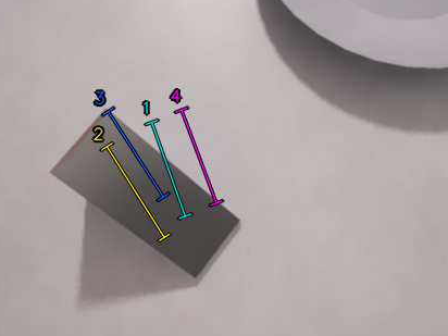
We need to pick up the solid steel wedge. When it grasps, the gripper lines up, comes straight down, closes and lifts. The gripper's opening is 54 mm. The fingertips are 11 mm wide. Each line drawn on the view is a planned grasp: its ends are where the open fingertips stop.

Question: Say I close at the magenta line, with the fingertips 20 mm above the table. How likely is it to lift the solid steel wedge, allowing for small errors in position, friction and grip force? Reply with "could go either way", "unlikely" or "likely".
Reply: unlikely
